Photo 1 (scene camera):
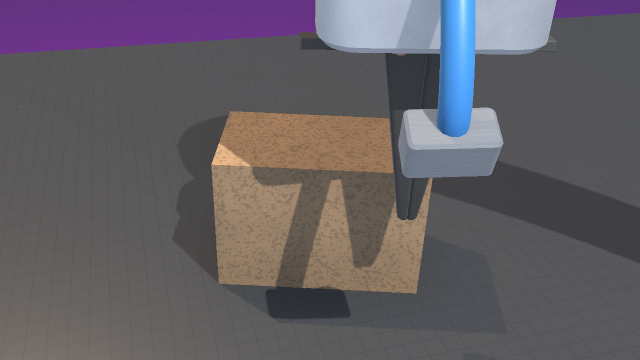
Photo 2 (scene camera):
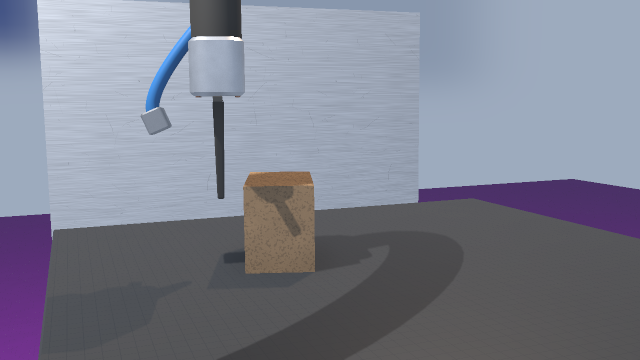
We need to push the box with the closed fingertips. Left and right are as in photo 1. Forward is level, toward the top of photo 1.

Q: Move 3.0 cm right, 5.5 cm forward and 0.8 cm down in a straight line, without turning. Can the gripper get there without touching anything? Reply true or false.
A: false
